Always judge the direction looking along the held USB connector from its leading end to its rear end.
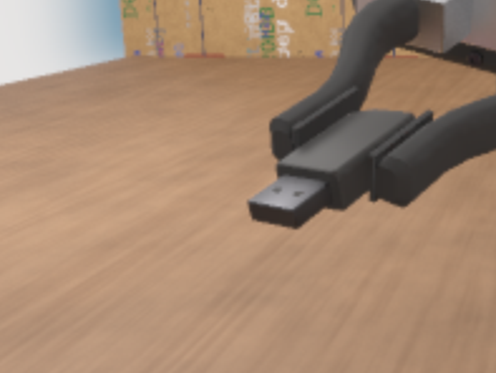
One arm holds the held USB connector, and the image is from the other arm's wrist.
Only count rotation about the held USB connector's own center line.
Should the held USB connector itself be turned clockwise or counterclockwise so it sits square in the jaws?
clockwise
